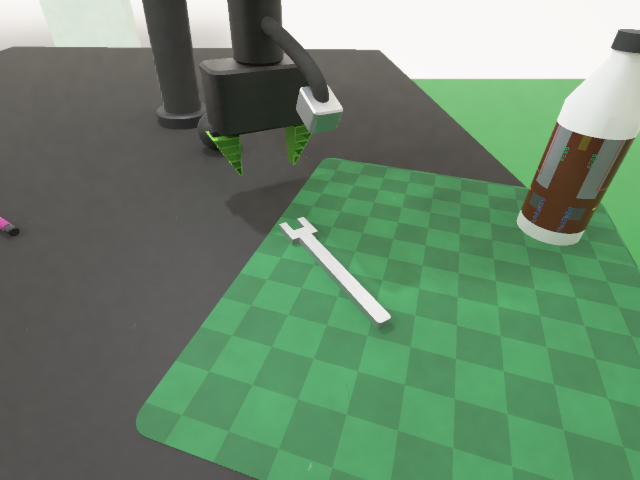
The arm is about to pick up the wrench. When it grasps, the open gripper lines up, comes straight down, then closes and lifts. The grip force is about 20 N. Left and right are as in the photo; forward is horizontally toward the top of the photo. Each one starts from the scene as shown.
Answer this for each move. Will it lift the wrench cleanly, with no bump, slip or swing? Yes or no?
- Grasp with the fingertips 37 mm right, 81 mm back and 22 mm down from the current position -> Yes
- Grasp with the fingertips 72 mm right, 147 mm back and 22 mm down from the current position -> Yes
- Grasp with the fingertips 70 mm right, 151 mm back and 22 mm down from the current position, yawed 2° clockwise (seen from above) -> Yes
